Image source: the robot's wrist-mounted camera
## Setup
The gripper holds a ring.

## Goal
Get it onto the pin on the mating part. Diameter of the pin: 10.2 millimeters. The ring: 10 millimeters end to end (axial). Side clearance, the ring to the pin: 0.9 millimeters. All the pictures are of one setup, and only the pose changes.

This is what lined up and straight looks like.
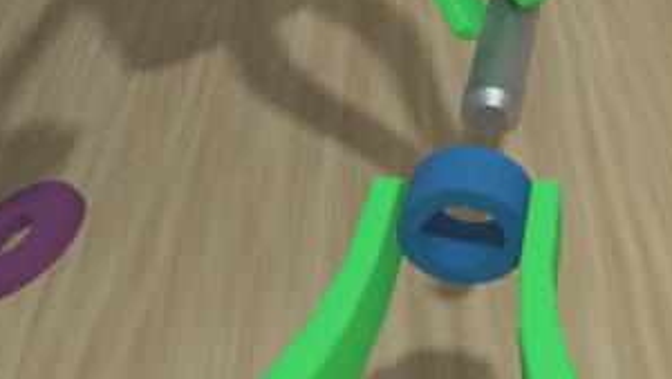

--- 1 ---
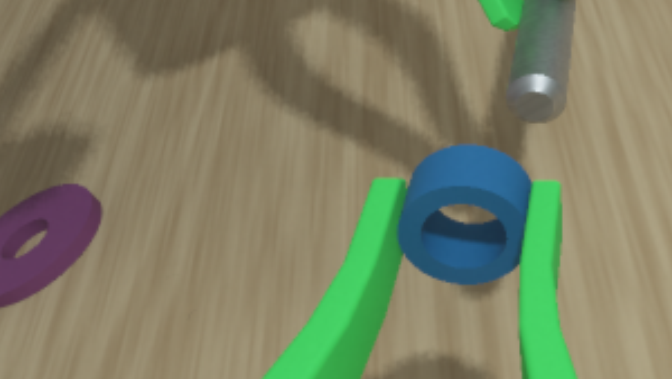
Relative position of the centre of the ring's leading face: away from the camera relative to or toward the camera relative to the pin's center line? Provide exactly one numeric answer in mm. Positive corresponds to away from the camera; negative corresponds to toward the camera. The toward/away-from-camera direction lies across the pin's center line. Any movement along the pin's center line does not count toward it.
4
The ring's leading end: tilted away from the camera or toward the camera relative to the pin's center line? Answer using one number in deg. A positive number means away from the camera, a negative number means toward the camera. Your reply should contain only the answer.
1.7
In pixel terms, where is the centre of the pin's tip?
[535, 106]

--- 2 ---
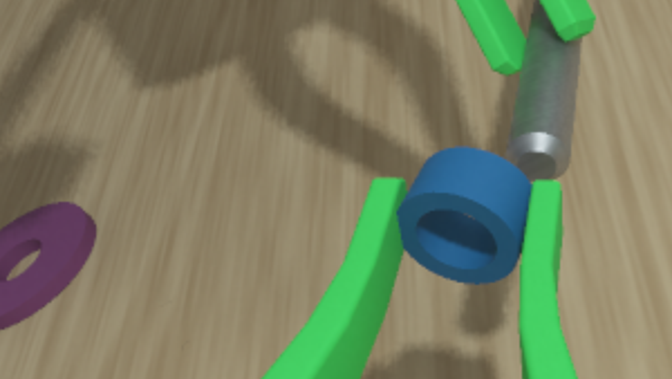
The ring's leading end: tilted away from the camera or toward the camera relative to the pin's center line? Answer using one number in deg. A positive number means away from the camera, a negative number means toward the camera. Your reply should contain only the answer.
-5.2
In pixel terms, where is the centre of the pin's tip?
[536, 166]

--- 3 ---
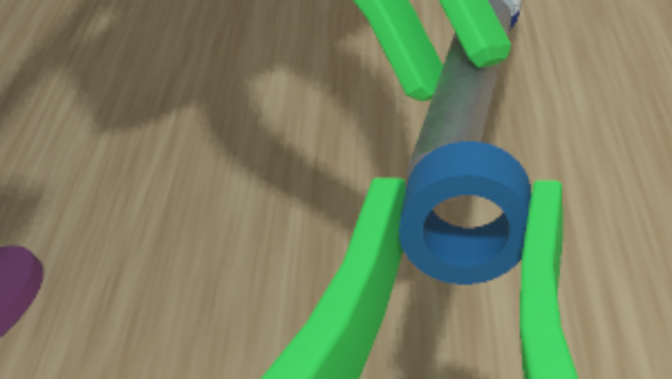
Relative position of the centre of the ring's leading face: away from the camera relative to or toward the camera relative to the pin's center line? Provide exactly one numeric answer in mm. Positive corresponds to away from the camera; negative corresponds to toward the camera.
-5
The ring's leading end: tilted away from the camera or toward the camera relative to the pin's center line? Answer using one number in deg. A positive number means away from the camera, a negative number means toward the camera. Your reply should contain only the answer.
7.2
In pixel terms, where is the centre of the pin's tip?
[436, 185]

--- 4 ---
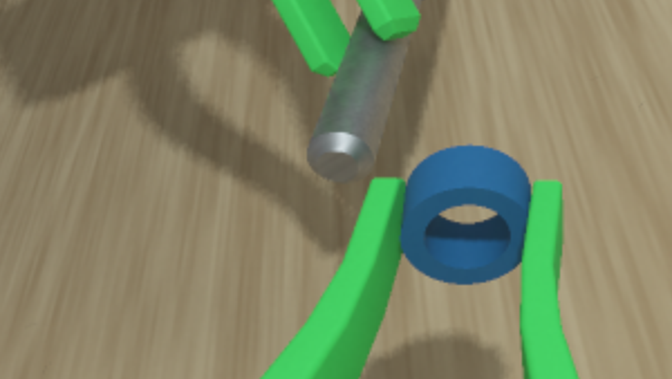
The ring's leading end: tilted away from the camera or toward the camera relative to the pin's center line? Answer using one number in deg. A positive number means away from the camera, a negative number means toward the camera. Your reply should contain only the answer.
2.0
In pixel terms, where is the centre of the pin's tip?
[337, 166]

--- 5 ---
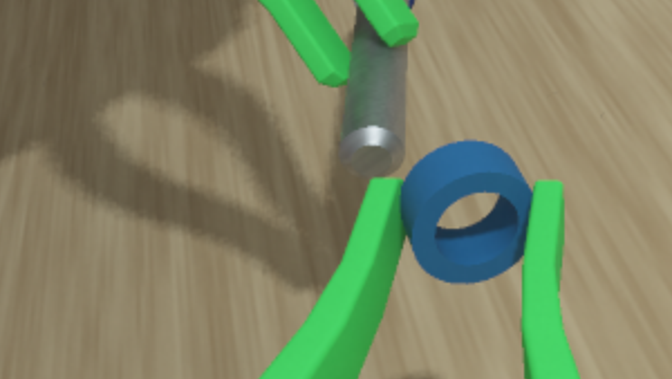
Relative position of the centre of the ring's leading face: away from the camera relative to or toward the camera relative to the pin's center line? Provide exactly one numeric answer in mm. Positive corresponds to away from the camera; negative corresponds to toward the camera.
-2
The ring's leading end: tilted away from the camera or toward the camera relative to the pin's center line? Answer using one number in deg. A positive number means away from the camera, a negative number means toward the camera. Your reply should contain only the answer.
5.6
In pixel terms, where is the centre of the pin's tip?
[371, 160]

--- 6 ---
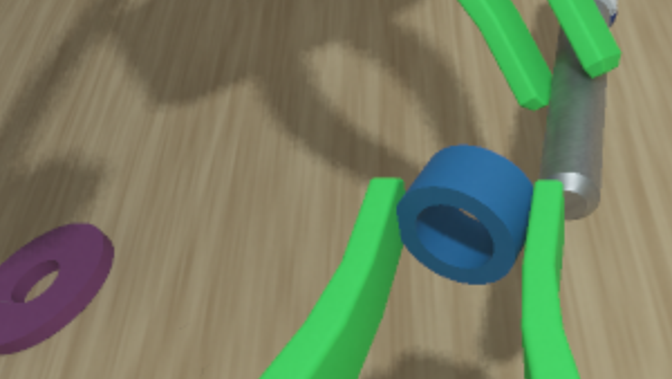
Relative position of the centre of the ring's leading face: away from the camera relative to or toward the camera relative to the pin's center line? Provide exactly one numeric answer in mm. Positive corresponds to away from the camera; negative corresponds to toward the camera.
-4
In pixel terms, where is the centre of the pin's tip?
[567, 205]

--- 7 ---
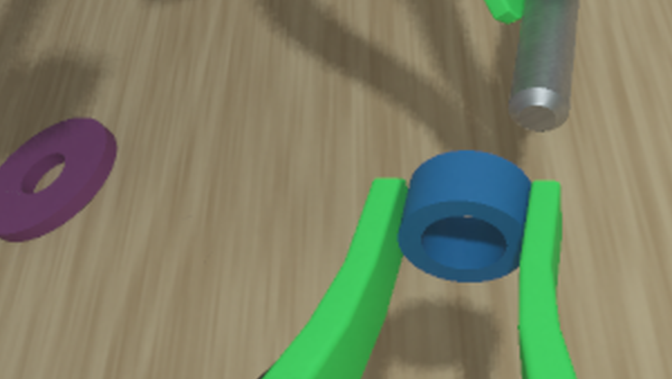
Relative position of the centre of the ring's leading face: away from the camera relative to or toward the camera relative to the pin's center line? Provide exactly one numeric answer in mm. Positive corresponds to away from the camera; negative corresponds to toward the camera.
0
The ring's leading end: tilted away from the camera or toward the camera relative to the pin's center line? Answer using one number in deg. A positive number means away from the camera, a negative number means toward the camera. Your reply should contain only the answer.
-0.1
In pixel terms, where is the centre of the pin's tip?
[537, 118]
